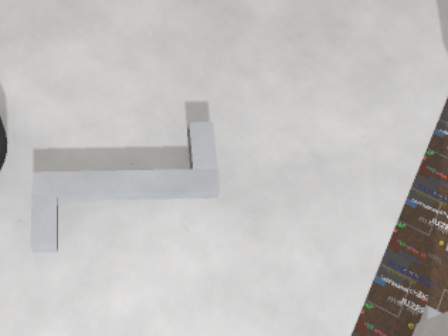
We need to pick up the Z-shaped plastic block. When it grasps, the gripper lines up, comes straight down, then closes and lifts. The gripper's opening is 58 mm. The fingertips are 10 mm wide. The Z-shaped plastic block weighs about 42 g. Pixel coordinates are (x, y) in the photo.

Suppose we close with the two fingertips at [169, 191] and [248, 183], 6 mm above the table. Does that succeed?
No
